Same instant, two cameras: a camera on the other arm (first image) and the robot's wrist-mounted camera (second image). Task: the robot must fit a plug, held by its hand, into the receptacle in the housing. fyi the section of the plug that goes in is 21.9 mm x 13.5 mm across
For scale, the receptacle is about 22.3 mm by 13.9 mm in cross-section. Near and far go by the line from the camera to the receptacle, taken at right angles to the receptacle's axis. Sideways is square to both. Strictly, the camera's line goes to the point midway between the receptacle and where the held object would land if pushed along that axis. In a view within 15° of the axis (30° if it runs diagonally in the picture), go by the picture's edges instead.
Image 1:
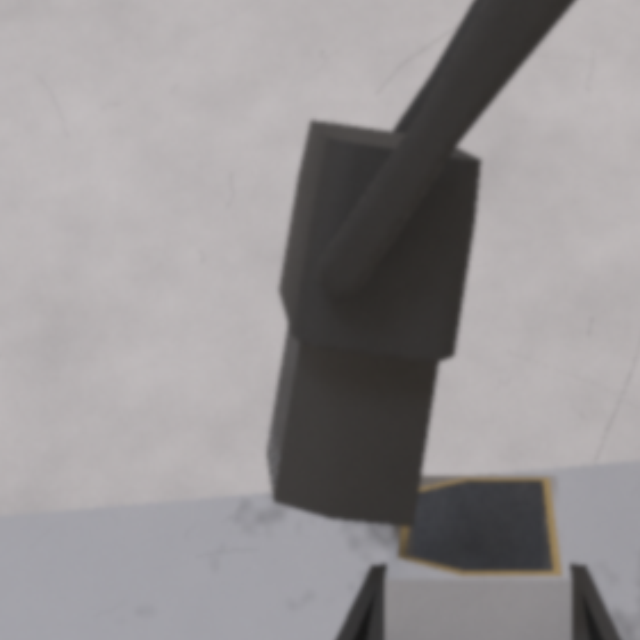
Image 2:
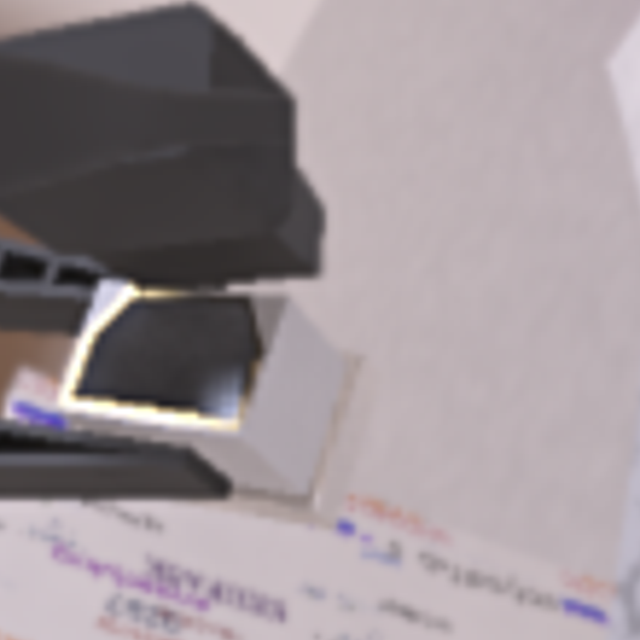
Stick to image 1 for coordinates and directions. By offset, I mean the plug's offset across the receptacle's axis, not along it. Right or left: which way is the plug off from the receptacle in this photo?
It's off to the left.
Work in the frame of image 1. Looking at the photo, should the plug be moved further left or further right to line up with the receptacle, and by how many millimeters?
Further right, 14.7 mm
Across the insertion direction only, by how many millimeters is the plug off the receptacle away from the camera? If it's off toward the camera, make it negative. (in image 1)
+5.3 mm
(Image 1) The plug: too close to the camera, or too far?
Too far
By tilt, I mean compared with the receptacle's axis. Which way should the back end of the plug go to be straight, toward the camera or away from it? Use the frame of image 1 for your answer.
Toward the camera, by 4°.
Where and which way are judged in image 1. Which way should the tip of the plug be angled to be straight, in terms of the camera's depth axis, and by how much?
Away from the camera, 4°
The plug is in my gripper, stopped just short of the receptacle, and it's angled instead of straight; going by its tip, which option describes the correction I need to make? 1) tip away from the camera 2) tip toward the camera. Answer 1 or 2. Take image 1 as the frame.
1
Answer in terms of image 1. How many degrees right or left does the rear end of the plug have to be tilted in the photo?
9° left.
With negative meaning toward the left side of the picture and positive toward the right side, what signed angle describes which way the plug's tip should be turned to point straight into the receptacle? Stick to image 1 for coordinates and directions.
+9°
